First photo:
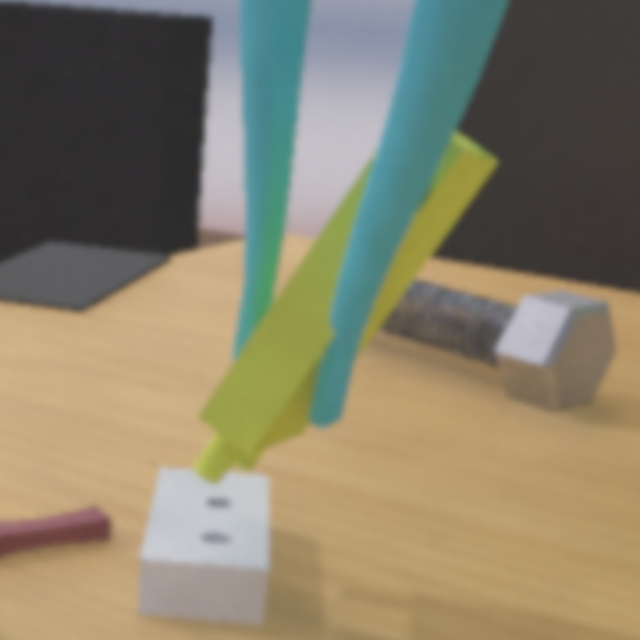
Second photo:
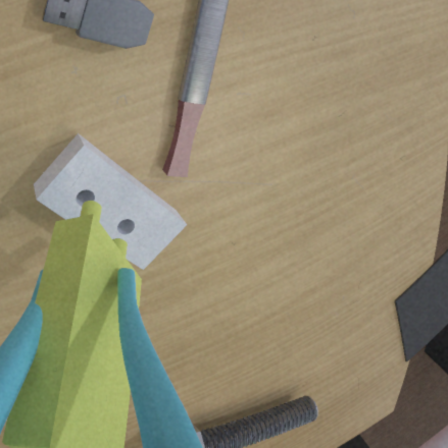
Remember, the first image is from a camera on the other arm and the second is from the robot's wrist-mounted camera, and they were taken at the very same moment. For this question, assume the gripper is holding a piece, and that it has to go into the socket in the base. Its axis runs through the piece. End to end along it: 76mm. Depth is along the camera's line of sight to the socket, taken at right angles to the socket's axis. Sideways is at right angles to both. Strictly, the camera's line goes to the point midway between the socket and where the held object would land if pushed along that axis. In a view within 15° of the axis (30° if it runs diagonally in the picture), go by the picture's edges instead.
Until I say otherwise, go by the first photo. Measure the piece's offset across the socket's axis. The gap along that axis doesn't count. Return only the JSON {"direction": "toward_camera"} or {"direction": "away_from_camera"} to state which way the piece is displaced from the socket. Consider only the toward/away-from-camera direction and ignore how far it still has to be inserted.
{"direction": "toward_camera"}

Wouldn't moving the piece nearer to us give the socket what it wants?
No

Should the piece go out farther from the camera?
Yes

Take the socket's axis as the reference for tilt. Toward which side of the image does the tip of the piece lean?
Left

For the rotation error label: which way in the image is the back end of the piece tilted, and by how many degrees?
Right, 29°
